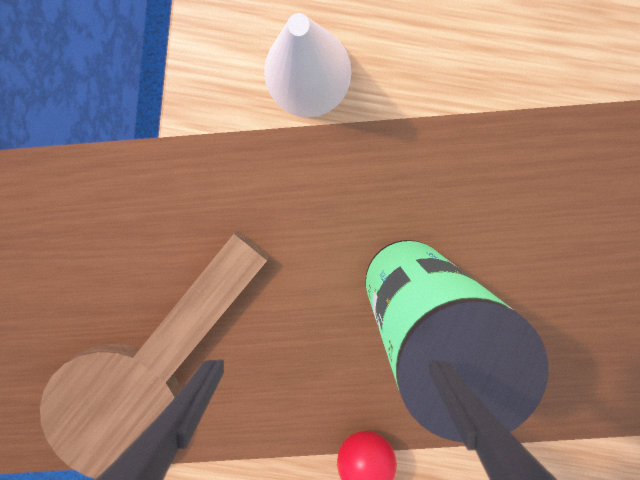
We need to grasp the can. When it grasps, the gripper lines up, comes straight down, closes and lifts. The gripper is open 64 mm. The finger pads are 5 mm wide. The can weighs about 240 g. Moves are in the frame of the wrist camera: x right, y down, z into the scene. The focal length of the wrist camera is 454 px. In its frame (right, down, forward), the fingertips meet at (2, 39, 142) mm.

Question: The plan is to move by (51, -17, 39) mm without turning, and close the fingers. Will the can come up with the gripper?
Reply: No
